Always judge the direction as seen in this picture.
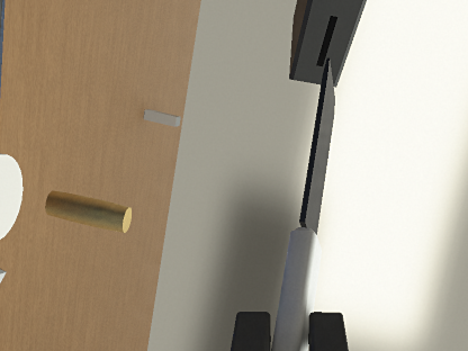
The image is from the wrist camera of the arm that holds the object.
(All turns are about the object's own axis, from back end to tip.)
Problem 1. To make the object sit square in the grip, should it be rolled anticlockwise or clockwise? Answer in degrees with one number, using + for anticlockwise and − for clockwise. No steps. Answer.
-10

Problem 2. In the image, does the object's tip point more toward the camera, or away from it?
away
